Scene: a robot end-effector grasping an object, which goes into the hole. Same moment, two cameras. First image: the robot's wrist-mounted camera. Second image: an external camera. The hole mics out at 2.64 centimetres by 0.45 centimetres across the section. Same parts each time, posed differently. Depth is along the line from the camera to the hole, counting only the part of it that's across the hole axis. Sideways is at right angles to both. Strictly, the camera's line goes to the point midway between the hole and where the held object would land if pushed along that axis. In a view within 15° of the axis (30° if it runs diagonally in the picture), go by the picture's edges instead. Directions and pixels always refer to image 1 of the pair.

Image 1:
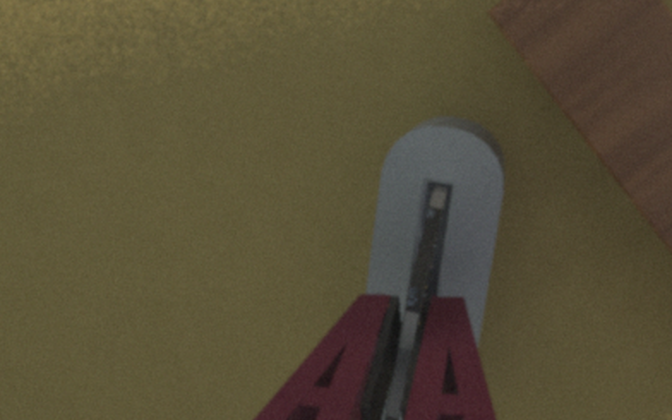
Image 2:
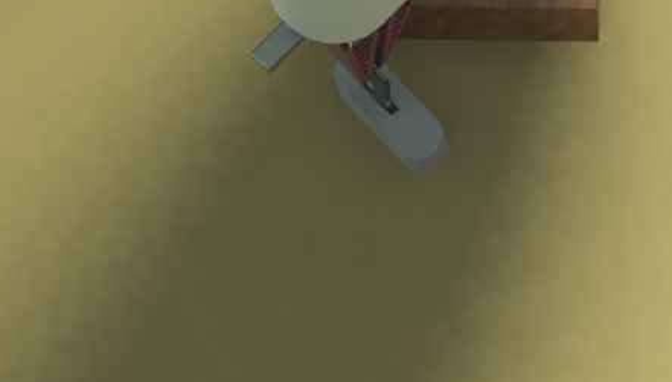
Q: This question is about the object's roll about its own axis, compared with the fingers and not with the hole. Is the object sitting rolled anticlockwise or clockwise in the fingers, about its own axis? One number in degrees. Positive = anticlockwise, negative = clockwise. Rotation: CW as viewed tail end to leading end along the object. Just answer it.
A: -13
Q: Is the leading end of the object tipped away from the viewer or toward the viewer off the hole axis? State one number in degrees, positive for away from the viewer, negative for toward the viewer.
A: -11

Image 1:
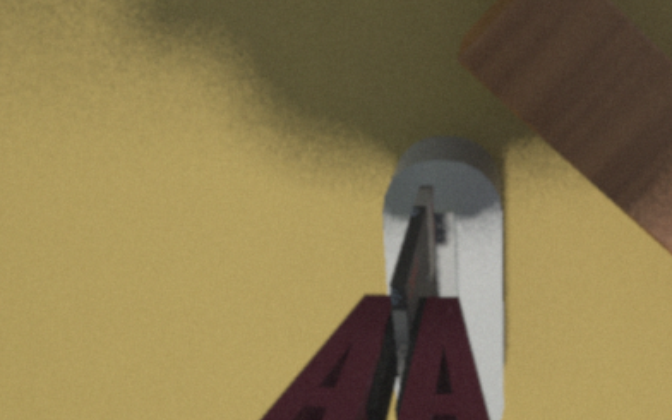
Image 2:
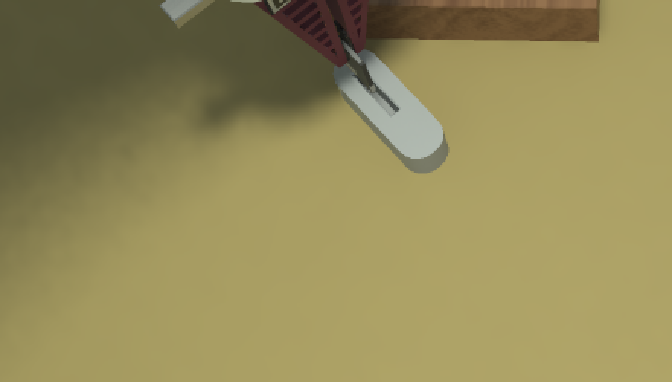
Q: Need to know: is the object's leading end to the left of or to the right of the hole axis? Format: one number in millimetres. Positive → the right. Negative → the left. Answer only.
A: -3
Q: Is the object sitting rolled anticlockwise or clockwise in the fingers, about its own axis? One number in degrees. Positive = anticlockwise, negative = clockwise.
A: 0
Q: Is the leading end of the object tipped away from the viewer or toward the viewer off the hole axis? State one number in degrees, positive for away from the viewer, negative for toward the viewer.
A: -5

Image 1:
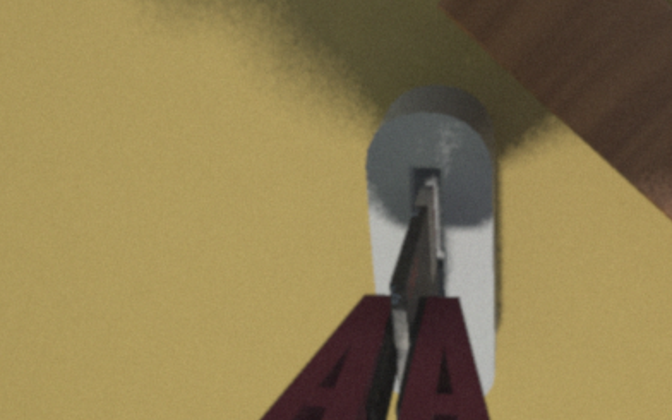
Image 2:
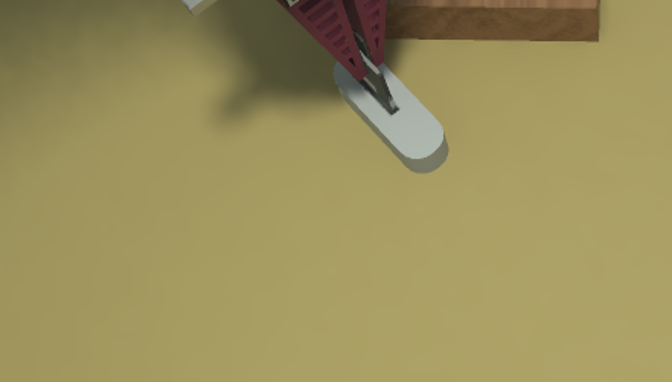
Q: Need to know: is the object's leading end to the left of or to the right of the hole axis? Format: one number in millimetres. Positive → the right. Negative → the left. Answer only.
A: +1
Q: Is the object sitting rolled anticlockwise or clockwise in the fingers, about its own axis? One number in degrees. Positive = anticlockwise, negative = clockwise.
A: 0
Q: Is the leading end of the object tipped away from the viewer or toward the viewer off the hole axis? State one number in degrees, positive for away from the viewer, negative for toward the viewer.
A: 0
